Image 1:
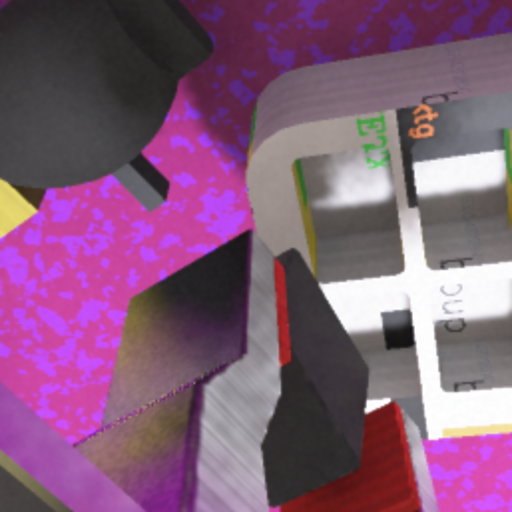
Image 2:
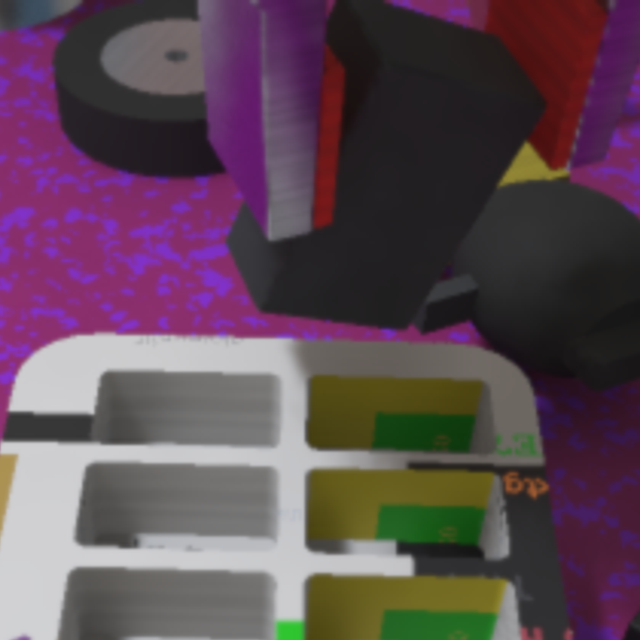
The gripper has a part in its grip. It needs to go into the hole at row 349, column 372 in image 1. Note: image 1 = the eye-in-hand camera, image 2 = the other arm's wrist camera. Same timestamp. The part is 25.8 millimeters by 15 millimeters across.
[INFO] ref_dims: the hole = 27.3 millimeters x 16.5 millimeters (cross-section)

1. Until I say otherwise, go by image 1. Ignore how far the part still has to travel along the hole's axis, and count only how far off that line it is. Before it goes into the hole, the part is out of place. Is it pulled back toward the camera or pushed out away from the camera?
Pulled back
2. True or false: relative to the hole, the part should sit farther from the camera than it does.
True
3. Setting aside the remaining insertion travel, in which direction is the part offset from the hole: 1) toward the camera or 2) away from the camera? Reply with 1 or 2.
1
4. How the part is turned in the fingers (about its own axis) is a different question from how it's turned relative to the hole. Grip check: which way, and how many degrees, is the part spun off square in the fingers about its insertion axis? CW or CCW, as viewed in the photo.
CW 3°
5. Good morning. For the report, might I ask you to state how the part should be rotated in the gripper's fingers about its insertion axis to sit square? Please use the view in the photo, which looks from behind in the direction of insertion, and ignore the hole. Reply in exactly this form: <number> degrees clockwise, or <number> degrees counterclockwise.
3 degrees counterclockwise
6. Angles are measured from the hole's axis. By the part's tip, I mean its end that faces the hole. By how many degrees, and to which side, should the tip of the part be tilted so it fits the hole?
4° to the left
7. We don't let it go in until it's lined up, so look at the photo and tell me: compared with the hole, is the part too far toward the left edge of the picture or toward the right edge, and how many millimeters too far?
Toward the left edge, 13.6 mm
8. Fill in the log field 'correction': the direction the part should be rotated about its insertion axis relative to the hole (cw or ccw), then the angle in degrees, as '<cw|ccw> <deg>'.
cw 22
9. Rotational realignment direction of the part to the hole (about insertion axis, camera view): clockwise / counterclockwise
clockwise
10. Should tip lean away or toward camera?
toward
